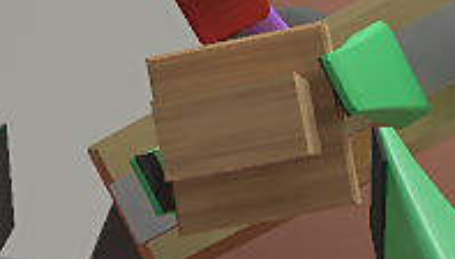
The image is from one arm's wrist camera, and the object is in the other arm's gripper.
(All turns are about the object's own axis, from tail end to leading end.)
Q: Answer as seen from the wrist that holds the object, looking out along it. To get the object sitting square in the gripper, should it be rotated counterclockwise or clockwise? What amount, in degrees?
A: Clockwise, 16 degrees

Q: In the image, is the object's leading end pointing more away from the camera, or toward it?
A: Toward
